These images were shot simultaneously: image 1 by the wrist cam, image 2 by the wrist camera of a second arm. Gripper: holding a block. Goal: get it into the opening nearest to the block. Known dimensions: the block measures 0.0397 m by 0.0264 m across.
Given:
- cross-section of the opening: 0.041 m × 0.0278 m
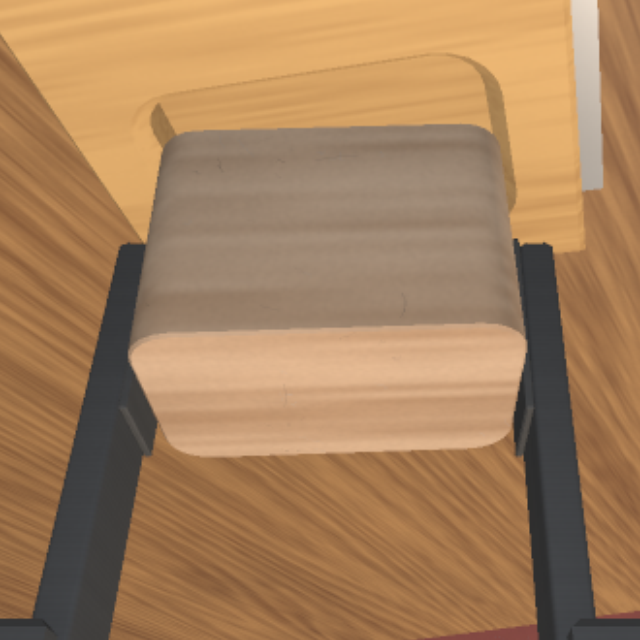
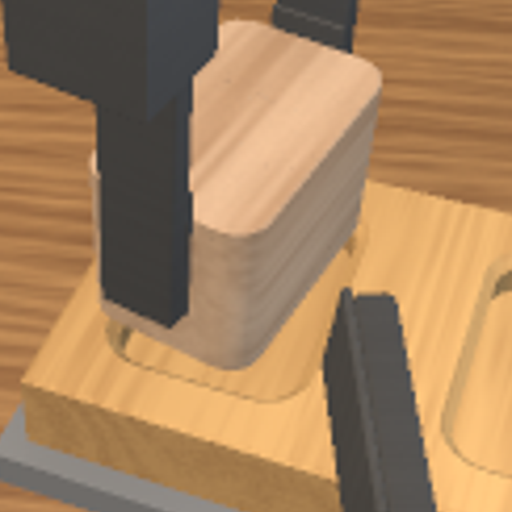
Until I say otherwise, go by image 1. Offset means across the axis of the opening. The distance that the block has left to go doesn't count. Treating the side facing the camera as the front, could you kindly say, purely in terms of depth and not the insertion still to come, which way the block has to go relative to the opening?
Toward the front

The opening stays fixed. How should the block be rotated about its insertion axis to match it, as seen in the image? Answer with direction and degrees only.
counterclockwise 11.0 degrees

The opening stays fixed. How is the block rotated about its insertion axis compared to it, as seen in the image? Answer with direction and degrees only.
clockwise 11.0 degrees

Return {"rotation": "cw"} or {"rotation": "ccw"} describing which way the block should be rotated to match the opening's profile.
{"rotation": "ccw"}

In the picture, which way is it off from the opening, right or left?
right

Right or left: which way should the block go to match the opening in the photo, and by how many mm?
Left, 1 mm

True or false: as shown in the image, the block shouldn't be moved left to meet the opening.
False

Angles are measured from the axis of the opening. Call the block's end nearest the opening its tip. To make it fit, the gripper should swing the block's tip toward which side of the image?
Right

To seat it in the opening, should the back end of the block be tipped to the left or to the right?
left

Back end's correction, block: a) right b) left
b
